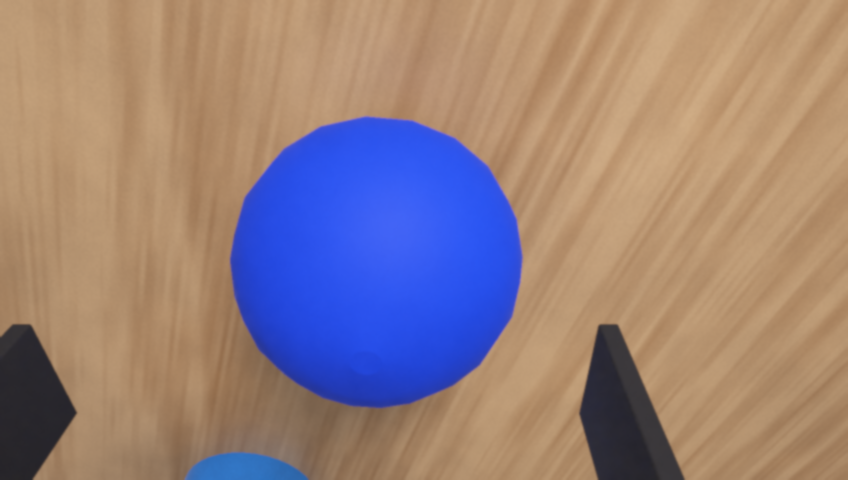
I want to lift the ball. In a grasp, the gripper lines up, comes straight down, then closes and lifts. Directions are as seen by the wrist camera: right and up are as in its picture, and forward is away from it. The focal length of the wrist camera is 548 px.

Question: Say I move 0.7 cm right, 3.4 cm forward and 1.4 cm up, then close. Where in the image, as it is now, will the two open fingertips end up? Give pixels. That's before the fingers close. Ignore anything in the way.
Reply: [177, 282] and [574, 281]

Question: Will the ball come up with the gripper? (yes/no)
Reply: yes

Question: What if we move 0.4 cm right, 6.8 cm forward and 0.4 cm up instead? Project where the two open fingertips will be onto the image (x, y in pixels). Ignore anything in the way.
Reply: [219, 305] and [535, 305]

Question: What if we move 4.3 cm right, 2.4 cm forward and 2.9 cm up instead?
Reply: [316, 216] and [747, 215]
